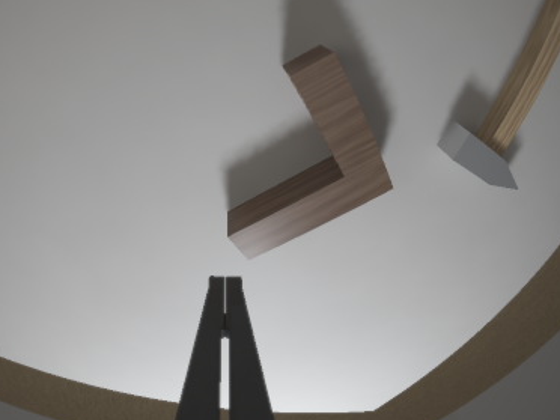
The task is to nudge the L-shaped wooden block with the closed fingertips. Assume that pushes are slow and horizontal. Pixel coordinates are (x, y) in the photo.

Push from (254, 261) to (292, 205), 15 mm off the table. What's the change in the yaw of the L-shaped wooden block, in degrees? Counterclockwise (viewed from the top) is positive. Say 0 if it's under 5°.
-16
